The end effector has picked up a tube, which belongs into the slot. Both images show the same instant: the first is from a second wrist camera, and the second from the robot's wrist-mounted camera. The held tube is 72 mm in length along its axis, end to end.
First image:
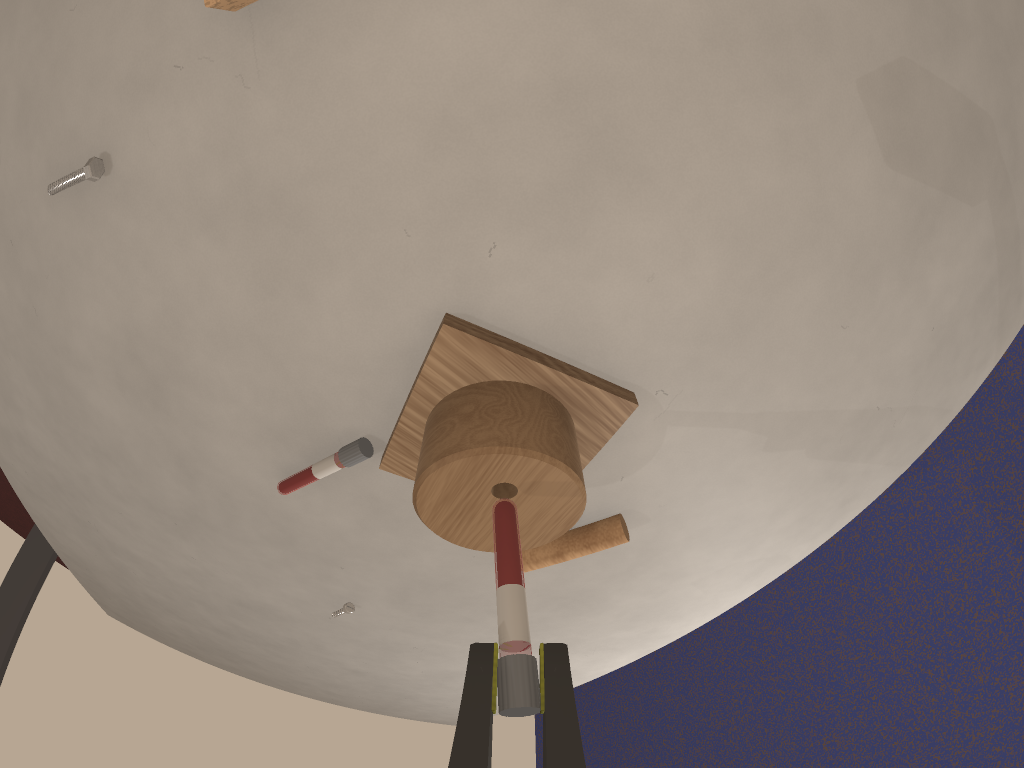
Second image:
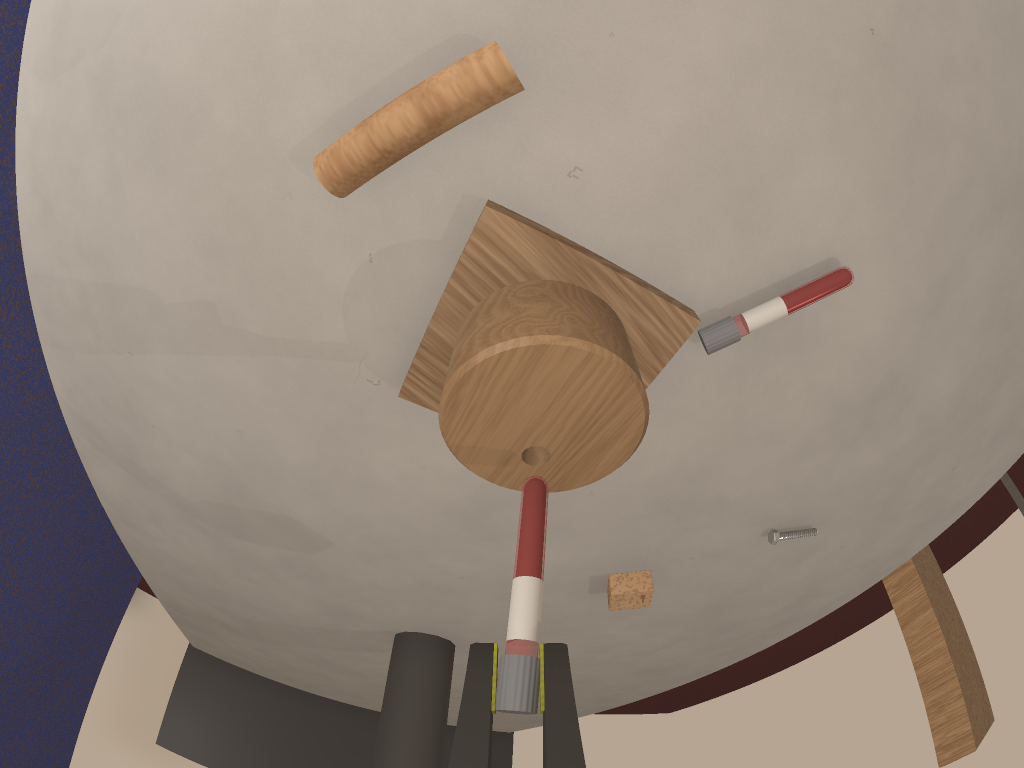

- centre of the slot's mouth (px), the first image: [504, 491]
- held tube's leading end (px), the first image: [504, 501]
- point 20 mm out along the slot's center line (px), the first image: [504, 538]
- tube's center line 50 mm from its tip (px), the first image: [514, 634]
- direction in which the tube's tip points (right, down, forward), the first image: [-0.05, -0.53, 0.85]
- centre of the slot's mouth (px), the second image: [536, 456]
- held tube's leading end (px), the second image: [536, 477]
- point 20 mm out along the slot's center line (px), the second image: [536, 505]
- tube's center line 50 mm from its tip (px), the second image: [523, 630]
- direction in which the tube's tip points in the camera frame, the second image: [0.10, -0.67, 0.74]
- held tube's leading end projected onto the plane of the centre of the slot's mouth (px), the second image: [536, 462]
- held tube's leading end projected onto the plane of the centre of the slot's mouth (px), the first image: [504, 486]
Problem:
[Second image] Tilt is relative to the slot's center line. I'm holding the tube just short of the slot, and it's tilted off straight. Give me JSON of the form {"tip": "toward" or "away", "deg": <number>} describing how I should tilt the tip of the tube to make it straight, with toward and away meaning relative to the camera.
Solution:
{"tip": "away", "deg": 5}
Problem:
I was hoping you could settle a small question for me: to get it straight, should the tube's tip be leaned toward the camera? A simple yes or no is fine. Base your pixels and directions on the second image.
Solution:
No
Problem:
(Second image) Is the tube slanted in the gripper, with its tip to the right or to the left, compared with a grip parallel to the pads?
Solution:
right
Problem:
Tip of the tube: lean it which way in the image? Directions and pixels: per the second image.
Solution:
Left
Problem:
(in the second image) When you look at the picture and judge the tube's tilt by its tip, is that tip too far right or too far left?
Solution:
The tip is too far right.
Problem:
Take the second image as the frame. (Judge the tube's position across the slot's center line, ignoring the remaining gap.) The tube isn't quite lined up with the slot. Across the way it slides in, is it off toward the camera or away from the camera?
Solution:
away
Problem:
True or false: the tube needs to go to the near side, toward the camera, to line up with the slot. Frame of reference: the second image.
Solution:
True
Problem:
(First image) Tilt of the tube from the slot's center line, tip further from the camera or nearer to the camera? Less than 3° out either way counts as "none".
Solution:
further
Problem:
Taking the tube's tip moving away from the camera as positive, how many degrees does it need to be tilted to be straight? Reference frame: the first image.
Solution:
-5°
